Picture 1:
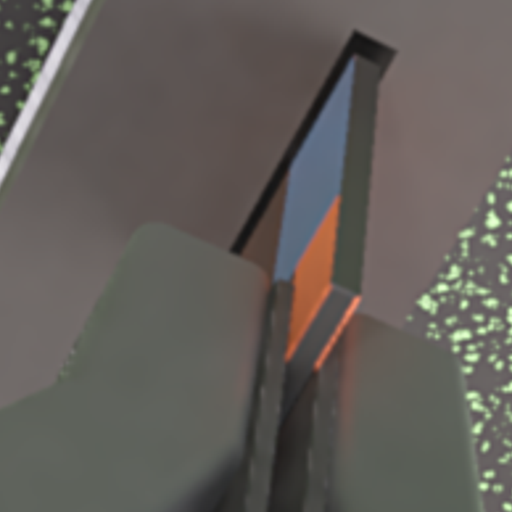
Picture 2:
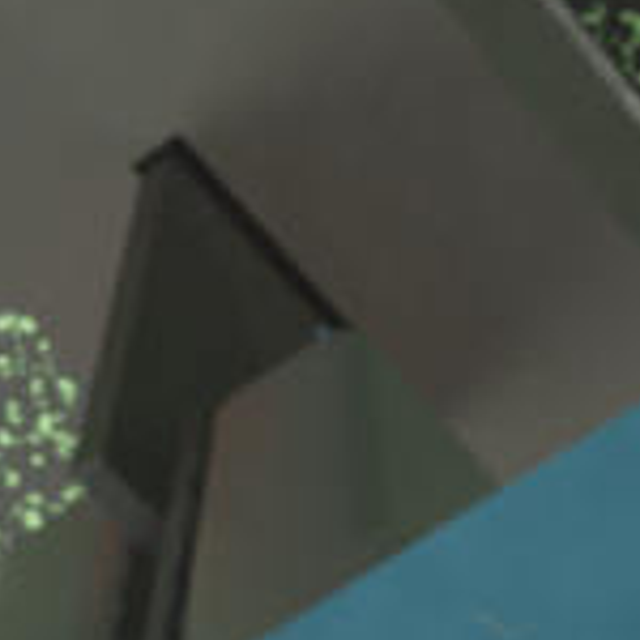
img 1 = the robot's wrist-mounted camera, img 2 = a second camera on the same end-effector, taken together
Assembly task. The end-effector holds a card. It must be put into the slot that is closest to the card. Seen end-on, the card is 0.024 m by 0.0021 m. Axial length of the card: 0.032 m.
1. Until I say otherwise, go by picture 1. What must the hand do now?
It's lined up and straight, so slide it straight in.
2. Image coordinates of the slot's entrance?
(299, 175)
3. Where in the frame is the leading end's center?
(295, 186)
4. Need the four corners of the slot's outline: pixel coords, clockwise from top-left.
(353, 28), (398, 50), (248, 310), (205, 291)
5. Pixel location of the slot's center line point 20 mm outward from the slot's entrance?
(279, 317)
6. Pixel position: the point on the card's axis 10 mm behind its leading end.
(285, 254)
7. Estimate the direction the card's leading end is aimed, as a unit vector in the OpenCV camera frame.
[-0.01, -0.52, 0.85]
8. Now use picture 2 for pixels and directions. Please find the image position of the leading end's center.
(290, 312)
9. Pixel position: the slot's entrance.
(295, 307)
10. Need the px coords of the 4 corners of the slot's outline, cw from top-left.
(129, 166), (178, 131), (452, 439), (404, 469)
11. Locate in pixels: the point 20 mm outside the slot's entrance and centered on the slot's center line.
(270, 492)
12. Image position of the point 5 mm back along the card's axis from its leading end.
(284, 355)
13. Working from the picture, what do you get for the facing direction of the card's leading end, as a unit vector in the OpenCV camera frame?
[-0.02, -0.52, 0.85]
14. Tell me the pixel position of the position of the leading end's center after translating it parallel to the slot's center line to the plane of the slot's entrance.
(291, 302)
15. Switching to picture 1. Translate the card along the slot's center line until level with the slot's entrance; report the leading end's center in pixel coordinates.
(296, 178)
